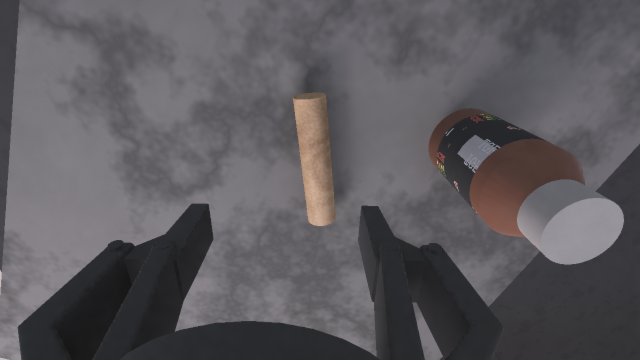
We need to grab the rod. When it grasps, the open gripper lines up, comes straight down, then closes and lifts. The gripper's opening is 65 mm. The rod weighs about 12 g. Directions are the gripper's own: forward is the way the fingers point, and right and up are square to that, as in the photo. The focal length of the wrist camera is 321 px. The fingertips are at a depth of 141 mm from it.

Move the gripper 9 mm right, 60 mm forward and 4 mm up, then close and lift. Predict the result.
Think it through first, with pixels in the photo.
Open fingertips: (254, 161) and (361, 163)
Their height above the table: 8 mm
Way in: clear.
The fingers overlap it by 10 mm from their tips.
Width at the pads: 18 mm
Once gripped, the pads press on it head-on.
Weight: about 12 g
Center of mass: (316, 162), 1 mm horizontally from the middle of where it's gripped
The pads can hold that.
Answer: It's held firmly, and lifts cleanly.
